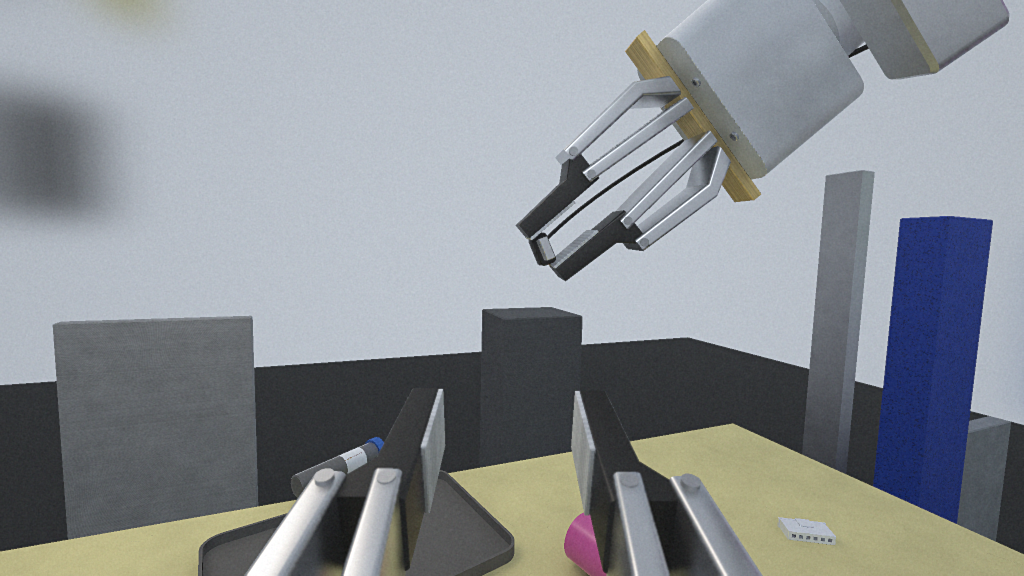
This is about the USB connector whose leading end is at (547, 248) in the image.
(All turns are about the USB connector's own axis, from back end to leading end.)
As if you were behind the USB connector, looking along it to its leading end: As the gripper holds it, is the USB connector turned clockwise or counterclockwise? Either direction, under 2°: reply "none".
Counterclockwise

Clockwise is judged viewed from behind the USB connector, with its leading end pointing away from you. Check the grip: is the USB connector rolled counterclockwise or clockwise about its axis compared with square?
Counterclockwise
